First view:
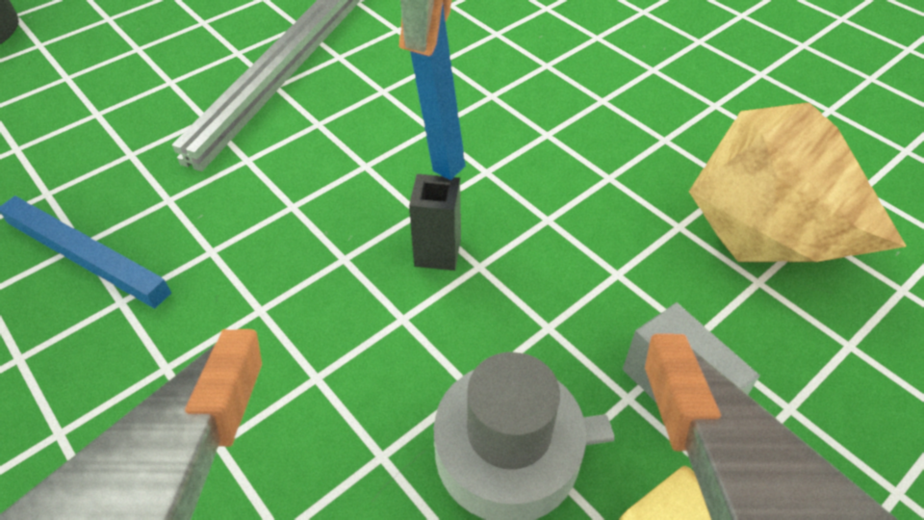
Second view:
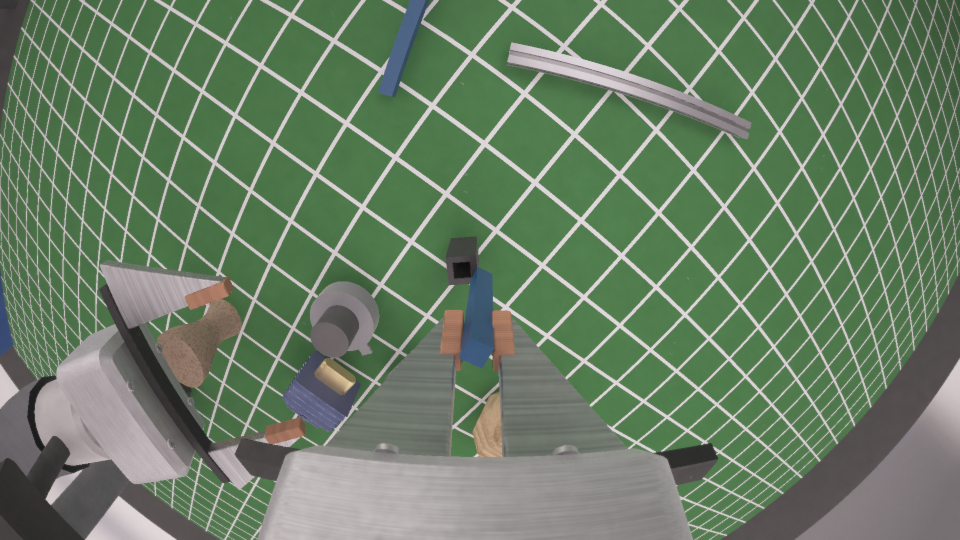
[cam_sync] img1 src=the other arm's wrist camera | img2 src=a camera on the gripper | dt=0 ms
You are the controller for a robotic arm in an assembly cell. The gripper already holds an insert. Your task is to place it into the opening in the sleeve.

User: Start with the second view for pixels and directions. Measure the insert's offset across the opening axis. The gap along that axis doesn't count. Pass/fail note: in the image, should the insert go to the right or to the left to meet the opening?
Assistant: To the left

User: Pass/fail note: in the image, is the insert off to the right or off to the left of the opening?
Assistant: Off to the right

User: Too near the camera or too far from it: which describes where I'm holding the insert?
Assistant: Too far from it.

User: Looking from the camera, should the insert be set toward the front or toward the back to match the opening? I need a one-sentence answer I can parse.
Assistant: It should be set toward the front.

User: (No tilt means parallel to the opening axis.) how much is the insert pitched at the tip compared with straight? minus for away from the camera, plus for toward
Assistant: -6.0°

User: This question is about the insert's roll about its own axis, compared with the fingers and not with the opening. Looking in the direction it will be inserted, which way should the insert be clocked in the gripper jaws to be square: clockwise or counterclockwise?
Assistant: Counterclockwise

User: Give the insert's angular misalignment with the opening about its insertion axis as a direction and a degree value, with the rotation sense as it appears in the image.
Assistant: clockwise 31.4 deg

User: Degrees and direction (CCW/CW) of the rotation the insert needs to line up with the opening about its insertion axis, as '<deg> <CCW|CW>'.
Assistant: 31.4 CCW

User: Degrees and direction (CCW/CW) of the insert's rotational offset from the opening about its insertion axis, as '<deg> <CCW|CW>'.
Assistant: 31.4 CW
